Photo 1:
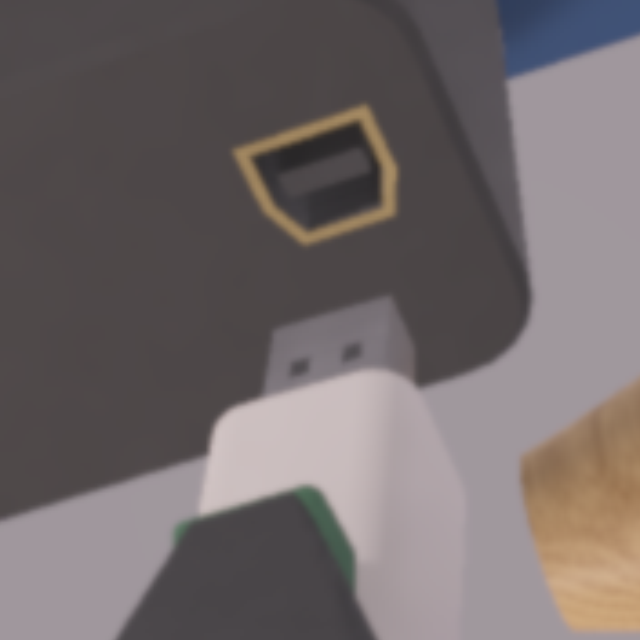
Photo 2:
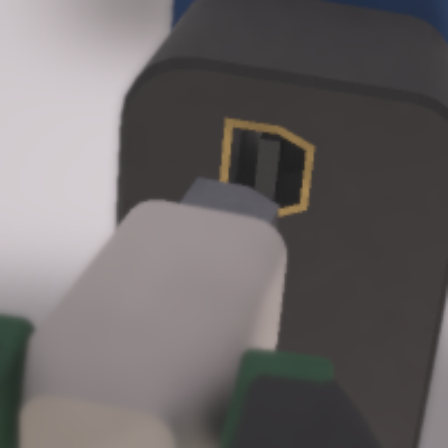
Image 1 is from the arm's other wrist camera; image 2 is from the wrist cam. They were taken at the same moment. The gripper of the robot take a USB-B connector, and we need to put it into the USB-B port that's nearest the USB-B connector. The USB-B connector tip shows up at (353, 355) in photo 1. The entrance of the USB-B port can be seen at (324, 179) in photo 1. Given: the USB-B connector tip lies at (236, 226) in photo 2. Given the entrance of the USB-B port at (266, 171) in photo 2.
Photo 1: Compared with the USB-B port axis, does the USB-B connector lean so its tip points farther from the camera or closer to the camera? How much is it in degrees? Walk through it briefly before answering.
Tip at (353, 355)
10 mm back along its center line: (343, 445)
If it were straight, that would be at (356, 455)
The difference has a component of 9.6 px closer to the camera
At about 12.29 px/mm, that's 9.6 / 12.29 = 0.8 mm
Its tail end leans asin(0.8 / 10) = 5° that way, so its tip points farther from the camera
=> Farther, 5 deg
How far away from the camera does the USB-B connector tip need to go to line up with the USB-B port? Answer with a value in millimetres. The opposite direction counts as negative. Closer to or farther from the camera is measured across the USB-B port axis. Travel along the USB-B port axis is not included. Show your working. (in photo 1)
Photo 1: tip at (353, 355), USB-B port at (324, 179)
Photo 2: tip at (236, 226), USB-B port at (266, 171)
Let g be the gap along the axis, d the offset away from photo 1's camera, and s the offset to the right in photo 1
s ≈ 1.7 mm
In photo 1 it looks 11.3 mm out along the axis: 0.57 g + 0.83 d - 0.01 s = 11.3
In photo 2 it looks -1.2 mm across the axis (right is positive): 0.98 d + 0.2 s = -1.2
Solving: g = 22.1 mm, d = -1.6 mm
=> 1.6
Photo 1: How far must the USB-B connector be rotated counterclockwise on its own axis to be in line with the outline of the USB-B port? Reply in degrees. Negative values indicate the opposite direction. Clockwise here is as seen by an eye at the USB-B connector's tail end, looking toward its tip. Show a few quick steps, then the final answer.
Across its tip, its midline runs from (296, 371) to (411, 338)
Matched to the USB-B port, that would run from (296, 371) to (411, 338)
So it's rolled about 0°
=> 0
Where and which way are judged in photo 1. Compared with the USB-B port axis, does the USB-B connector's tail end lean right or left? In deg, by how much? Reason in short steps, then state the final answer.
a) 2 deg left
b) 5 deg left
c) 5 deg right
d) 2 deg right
Tip at (353, 355)
10 mm back along its center line: (343, 445)
If it were straight, that would be at (356, 455)
The difference has a component of 12.8 px left
At about 16.29 px/mm, that's 12.8 / 16.29 = 0.8 mm
Its tail end leans asin(0.8 / 10) = 5° that way, so its tip points right
=> b
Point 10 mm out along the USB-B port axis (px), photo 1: (326, 261)
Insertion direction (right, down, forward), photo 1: [-0.04, -0.65, 0.76]
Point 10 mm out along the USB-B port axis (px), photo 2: (257, 203)
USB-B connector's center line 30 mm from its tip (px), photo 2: (139, 395)
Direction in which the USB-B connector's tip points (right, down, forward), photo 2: [0.08, -0.50, 0.86]
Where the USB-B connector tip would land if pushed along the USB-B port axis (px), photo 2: (259, 151)
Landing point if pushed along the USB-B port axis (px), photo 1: (347, 160)
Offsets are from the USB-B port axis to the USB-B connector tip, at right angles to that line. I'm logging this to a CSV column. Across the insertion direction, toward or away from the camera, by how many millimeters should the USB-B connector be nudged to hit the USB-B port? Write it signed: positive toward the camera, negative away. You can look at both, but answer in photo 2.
-1.9
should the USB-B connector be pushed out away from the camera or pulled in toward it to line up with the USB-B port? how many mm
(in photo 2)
pushed out away from the camera, 1.9 mm
